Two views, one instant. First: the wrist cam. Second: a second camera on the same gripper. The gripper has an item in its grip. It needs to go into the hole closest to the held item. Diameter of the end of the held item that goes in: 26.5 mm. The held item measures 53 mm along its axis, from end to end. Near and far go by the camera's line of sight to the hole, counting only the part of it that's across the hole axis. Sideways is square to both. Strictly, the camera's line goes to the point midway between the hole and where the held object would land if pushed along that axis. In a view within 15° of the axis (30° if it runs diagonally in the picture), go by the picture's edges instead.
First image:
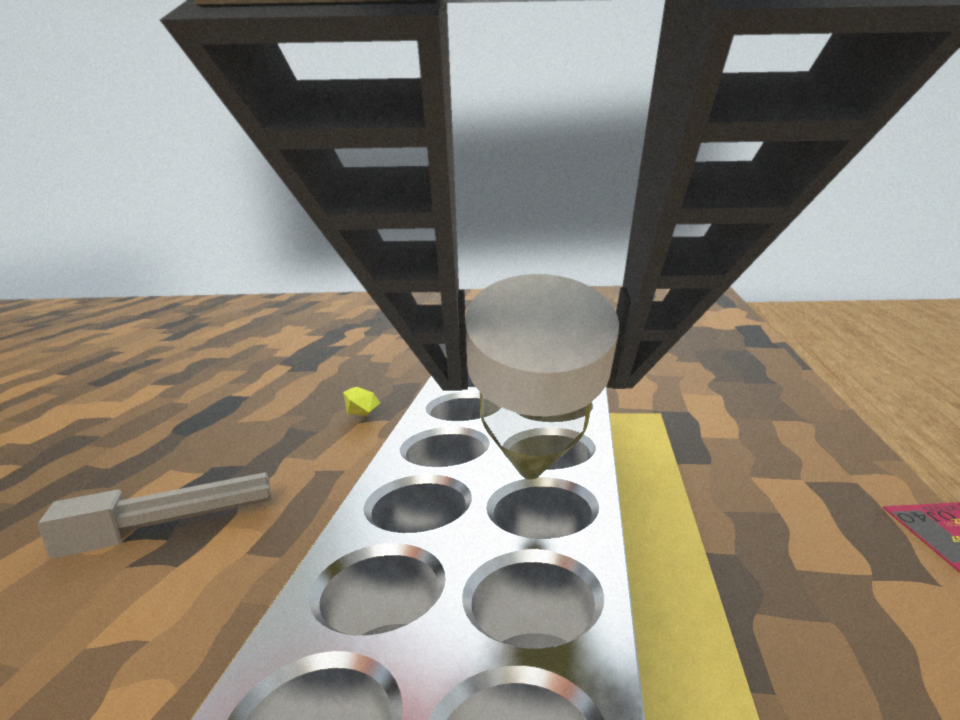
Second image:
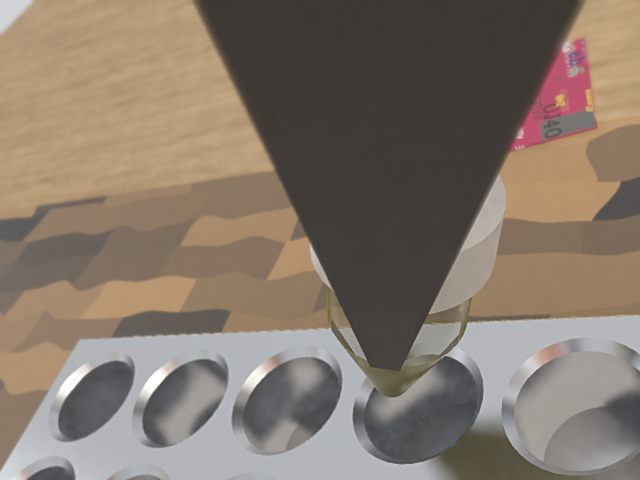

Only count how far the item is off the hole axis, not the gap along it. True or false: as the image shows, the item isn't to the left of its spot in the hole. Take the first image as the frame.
False
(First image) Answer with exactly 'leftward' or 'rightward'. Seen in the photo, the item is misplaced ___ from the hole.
leftward
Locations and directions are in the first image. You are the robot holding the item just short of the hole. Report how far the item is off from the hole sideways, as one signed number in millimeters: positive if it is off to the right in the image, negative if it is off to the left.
-2.9 mm
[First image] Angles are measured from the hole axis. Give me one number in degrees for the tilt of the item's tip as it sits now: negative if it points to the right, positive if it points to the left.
+4°
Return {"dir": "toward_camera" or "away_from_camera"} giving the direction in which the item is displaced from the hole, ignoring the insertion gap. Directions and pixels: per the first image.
{"dir": "away_from_camera"}
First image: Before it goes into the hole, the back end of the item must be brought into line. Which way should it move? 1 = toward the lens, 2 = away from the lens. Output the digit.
2
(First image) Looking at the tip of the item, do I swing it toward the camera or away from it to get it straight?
Toward
